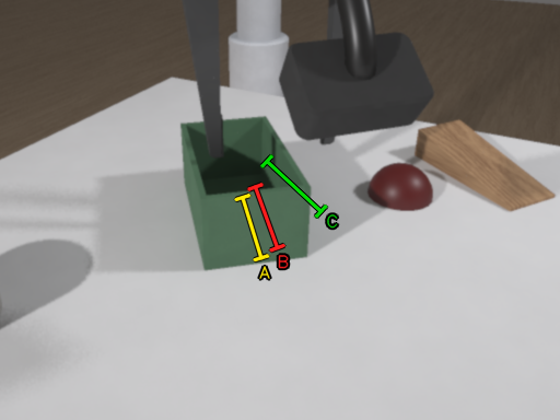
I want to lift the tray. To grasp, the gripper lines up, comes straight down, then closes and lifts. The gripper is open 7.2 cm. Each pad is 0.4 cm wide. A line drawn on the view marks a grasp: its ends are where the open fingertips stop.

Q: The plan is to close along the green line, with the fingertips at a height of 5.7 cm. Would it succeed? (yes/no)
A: no
